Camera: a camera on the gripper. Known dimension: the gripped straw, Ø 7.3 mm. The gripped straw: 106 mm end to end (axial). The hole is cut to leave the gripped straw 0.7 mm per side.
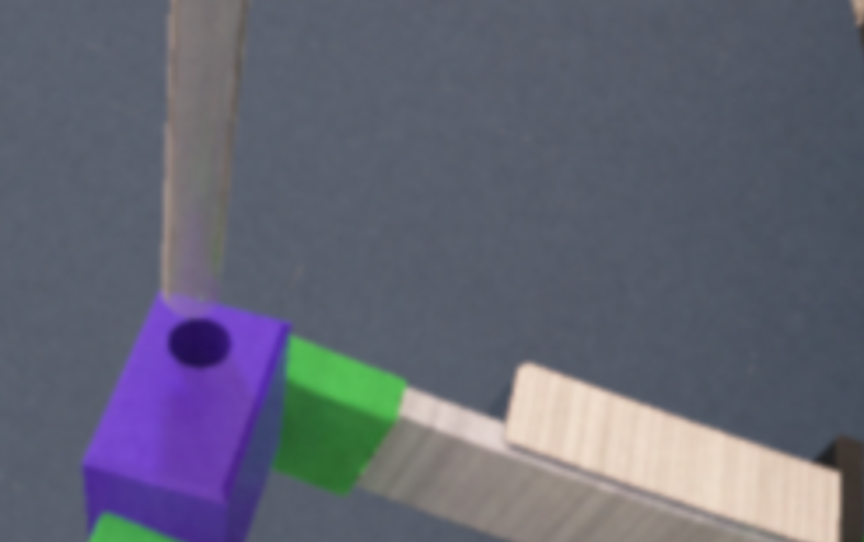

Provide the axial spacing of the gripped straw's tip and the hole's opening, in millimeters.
10.6 mm

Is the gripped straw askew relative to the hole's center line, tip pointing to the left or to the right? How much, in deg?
left, 1.2°

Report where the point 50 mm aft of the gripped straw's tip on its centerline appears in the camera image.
(205, 71)

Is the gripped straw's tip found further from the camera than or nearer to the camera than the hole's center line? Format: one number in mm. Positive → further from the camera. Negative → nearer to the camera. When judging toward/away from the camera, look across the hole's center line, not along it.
0.0

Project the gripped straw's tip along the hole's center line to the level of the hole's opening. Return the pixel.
(189, 342)

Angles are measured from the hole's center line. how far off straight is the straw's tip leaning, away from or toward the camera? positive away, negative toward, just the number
+13.9°

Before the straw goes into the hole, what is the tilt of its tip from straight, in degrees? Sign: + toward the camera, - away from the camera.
-13.9°

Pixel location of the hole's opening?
(199, 342)

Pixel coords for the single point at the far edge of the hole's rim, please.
(200, 317)

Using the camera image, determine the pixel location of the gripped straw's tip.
(190, 292)

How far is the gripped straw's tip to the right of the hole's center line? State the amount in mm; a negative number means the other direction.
-1.3

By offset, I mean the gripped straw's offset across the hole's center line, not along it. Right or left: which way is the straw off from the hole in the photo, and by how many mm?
Left, 1.3 mm

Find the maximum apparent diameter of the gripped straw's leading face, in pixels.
57 px

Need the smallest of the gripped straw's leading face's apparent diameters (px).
50 px
